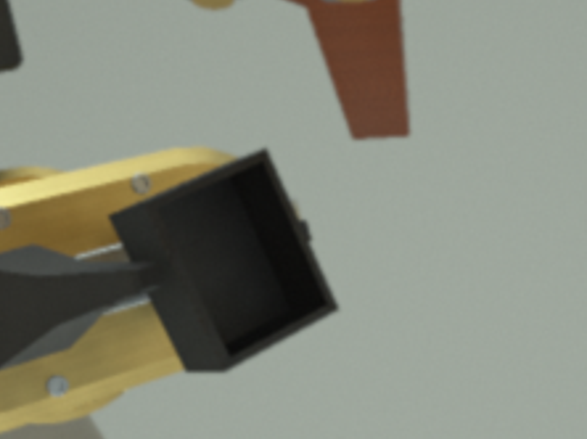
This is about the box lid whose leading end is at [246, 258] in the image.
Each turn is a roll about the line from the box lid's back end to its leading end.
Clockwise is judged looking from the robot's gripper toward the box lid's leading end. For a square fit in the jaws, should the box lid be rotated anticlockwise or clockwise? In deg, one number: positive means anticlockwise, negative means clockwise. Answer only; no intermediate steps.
9
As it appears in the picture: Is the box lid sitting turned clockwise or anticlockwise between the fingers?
Anticlockwise
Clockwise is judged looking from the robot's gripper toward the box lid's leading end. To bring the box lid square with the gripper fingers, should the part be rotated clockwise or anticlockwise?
Anticlockwise
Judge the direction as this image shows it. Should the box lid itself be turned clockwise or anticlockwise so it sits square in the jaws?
Clockwise
